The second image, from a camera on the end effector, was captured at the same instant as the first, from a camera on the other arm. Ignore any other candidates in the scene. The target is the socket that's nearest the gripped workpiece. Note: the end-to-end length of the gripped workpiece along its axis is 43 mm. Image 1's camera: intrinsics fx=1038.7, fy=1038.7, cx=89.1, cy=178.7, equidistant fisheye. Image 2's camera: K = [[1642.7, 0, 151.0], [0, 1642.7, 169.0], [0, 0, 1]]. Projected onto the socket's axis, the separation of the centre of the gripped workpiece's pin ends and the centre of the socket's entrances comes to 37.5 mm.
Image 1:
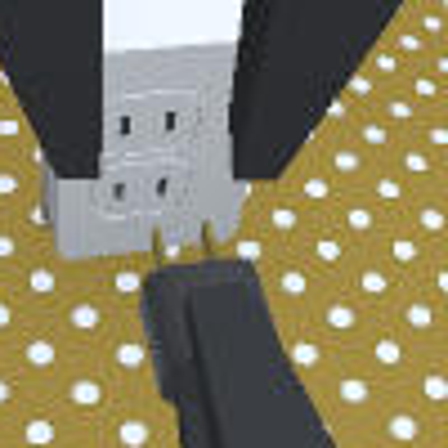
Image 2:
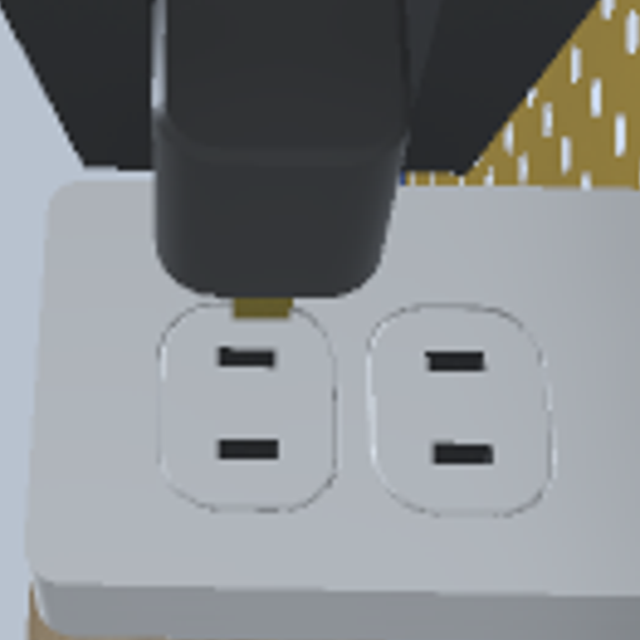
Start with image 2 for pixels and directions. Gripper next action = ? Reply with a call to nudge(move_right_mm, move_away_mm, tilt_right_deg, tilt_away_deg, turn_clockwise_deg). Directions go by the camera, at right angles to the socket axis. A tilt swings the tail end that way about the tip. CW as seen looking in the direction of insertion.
nudge(0.0, 0.1, 0, 0, 0)
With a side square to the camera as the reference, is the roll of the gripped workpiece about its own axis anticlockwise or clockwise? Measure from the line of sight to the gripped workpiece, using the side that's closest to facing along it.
Anticlockwise
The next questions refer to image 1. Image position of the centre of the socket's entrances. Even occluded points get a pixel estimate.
[147, 123]
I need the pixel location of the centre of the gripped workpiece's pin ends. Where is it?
[179, 230]
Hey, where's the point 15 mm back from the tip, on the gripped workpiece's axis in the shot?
[193, 278]
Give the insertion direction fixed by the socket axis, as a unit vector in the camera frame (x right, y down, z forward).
[-0.18, -0.74, 0.65]
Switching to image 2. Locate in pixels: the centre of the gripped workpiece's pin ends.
[259, 262]
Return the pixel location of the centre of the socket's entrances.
[247, 402]
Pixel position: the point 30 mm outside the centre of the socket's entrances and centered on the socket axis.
[257, 293]
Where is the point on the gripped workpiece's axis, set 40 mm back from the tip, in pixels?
[279, 44]
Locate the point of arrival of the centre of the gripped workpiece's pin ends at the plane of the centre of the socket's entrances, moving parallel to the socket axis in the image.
[247, 403]
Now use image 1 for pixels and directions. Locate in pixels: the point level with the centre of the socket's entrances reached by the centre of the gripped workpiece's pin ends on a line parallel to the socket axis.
[147, 123]
